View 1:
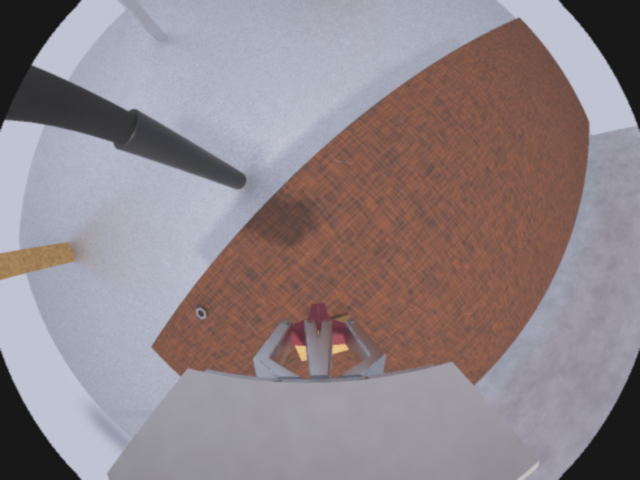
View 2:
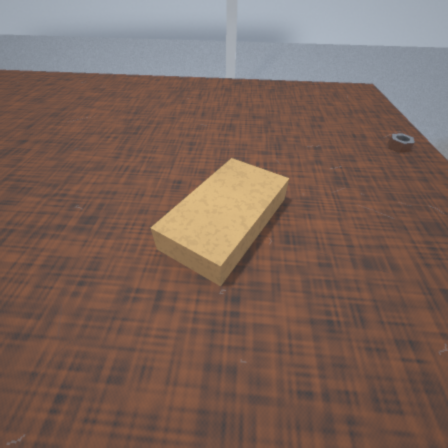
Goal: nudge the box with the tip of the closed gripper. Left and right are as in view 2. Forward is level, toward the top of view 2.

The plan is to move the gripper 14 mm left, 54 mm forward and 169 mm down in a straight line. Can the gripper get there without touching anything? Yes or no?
No
